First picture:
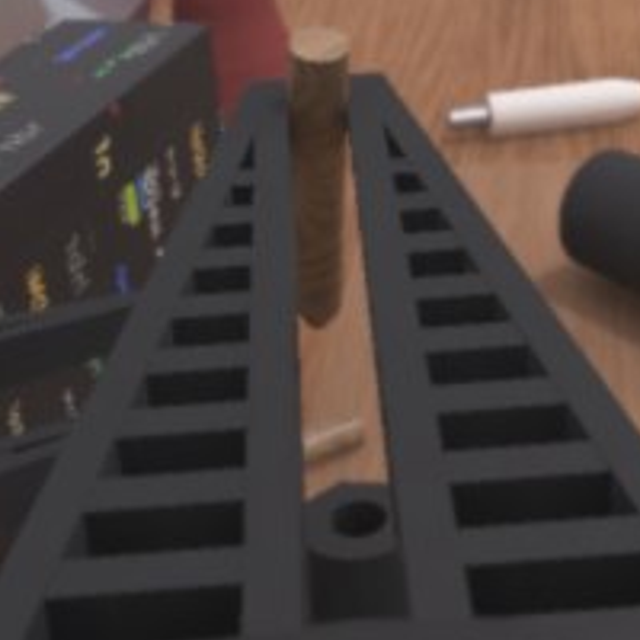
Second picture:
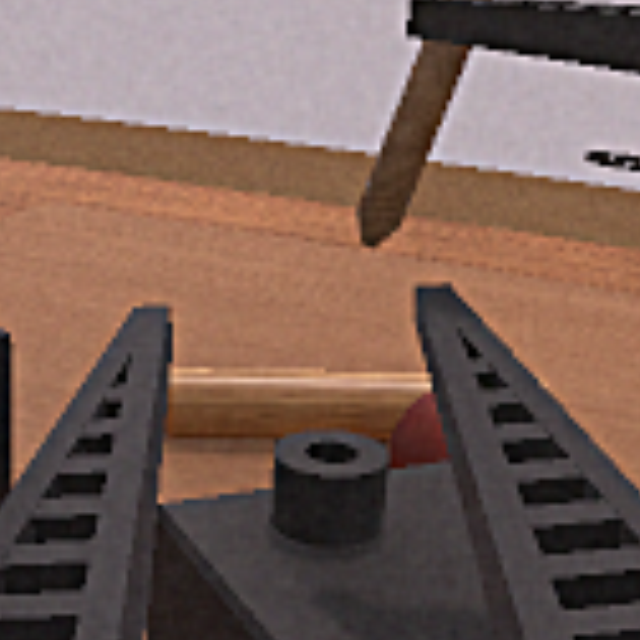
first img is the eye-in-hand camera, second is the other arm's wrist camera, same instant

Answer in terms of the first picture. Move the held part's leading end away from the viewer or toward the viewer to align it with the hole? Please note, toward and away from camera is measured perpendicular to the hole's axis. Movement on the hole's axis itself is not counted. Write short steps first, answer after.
The first picture: bottom at (316,324), hole at (358,518)
The second picture: bottom at (367,245), hole at (331,452)
Let g be the gap along the axis, d the offset away from the first picture's camera, and s the offset to the right in the first picture
s ≈ -2.2 mm
In the first picture it looks 23.2 mm out along the axis: 0.8 g + 0.6 d = 23.2
In the second picture it looks 2.9 mm across the axis (right is positive): -0.99 d + 0.13 s = 2.9
Solving: g = 31.4 mm, d = -3.2 mm
=> Away
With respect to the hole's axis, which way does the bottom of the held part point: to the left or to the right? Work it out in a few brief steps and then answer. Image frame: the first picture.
Bottom at (316,324)
30 mm back along its center line: (318,133)
If it were straight, that would be at (288,95)
The difference has a component of 25.1 px to the right
At about 8.93 px/mm, that's 25.1 / 8.93 = 2.8 mm
Its rear end leans asin(2.8 / 30) = 5° that way, so its bottom points to the left
=> Left
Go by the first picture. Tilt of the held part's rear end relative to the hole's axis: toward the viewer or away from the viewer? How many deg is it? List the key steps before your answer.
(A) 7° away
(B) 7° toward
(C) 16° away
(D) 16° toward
If it were straight, the held part would be seen about 60° from end-on
It's seen about 44° from end-on
Its rear end leans 60 - 44 = 16° toward the viewer, so its bottom points away from the viewer
=> D
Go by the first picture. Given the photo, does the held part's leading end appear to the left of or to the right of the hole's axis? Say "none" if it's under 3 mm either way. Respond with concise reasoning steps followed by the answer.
Bottom at (316,324), hole at (358,518)
Gap along the axis ≈ 31.3 mm
Pushed straight in, it lands at (342,536)
Its miss has a component of 17.2 px to the left
Scale that way ≈ 7.73 px/mm
Offset = 17.2 / 7.73 = 2.2 mm
=> none
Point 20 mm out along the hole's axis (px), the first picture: (342,387)
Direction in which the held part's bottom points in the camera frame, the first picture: [-0.01, 0.79, 0.61]
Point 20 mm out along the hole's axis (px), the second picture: (341,318)
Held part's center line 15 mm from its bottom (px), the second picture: (409,140)
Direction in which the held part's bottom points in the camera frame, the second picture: [-0.35, 0.90, 0.24]
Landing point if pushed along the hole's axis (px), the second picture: (352,461)
